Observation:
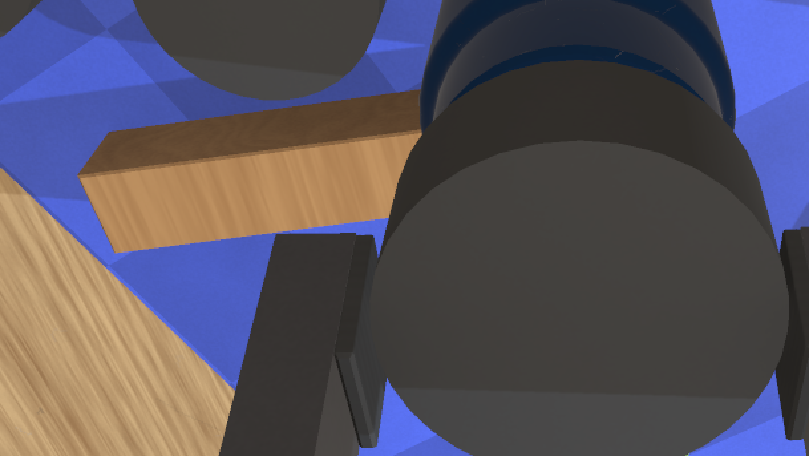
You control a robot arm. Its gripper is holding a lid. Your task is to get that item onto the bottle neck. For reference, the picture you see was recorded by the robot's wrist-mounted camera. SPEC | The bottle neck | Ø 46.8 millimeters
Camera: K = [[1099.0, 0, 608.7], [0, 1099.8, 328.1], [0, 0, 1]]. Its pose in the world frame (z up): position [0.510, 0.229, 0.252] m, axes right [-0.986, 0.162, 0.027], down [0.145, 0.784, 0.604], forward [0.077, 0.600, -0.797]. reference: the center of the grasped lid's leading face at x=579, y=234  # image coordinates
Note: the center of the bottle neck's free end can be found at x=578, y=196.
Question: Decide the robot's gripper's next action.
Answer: It's lined up and straight, so push it straight on.
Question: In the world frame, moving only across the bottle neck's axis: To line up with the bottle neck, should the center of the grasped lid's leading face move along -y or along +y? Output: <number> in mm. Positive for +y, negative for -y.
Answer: 0
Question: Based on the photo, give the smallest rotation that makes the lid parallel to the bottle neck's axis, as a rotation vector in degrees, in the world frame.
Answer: [0, 0, 0]
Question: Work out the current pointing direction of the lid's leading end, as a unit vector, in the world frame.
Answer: [0.00, 0.01, -1.00]
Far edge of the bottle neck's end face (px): x=580, y=316
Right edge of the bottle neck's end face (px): x=728, y=195
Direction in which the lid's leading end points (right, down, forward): [-0.03, -0.60, 0.80]
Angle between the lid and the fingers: 11°
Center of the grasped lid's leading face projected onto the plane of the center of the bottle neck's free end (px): x=579, y=194
